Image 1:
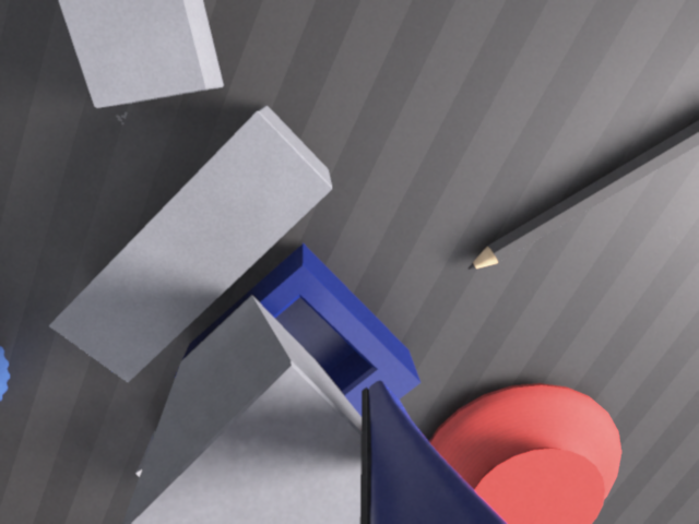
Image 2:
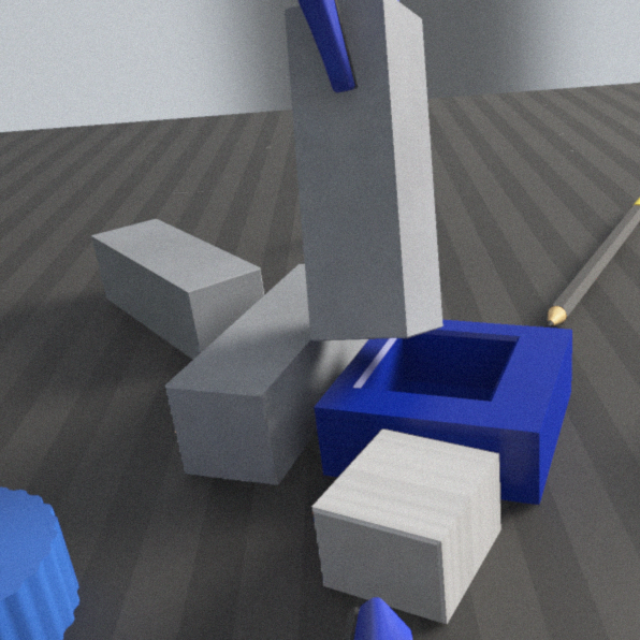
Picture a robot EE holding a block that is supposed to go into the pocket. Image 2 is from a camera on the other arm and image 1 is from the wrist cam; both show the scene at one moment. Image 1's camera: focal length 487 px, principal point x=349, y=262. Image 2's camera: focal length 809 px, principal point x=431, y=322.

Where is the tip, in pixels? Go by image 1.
x=249, y=360
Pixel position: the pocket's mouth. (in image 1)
x=297, y=368
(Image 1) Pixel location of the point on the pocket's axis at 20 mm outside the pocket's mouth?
x=295, y=409
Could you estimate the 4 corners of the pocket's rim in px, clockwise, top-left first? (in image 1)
x=219, y=367, x=299, y=298, x=373, y=369, x=295, y=430
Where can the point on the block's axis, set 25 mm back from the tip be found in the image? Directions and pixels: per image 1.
x=255, y=384
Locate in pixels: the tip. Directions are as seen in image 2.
x=379, y=334
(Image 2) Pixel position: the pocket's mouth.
x=440, y=360
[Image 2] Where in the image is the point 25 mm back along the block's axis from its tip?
x=372, y=238
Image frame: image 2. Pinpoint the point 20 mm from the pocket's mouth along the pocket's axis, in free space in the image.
x=436, y=291
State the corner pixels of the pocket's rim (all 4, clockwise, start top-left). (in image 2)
x=401, y=328, x=515, y=337, x=487, y=398, x=359, y=385
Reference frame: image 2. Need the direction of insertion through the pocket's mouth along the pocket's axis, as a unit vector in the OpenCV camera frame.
[0.06, 0.90, 0.43]
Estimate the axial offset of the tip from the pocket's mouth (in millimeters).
8.4 mm
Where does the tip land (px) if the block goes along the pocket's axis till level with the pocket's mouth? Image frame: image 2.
x=382, y=362
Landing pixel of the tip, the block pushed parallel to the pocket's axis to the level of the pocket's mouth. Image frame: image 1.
x=252, y=345
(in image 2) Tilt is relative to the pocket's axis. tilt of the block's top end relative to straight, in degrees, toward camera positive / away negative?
-21°
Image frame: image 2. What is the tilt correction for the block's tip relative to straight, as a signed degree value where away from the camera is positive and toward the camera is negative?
+21°
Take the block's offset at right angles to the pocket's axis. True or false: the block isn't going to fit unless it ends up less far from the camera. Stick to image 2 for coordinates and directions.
True
